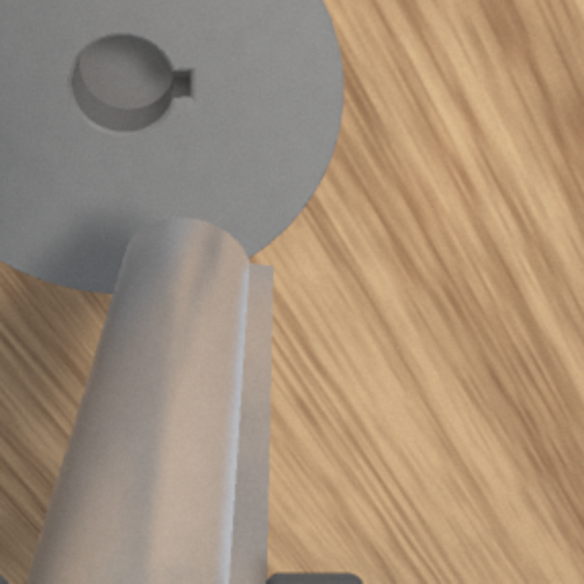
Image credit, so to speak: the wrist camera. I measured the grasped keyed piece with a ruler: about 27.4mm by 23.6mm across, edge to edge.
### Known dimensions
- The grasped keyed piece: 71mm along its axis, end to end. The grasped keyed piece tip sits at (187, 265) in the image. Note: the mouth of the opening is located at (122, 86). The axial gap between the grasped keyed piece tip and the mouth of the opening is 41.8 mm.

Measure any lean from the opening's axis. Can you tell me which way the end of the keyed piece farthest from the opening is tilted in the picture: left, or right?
Left

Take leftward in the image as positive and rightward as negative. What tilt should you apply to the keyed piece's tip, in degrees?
7°

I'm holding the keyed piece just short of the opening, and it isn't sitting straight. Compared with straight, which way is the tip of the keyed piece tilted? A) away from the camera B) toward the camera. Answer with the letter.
B

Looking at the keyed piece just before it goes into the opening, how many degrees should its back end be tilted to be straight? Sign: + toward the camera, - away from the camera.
+6°

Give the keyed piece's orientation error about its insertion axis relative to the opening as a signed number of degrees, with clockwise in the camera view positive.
2°

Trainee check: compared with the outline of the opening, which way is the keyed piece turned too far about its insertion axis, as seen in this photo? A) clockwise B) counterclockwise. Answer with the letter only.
A

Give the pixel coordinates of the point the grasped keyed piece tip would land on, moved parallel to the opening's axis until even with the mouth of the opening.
(186, 162)

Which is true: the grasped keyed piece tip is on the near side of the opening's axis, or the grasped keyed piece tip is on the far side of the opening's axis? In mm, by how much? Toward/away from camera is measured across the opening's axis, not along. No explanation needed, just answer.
far side, 18.2 mm

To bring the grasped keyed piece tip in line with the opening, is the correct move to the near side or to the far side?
near side
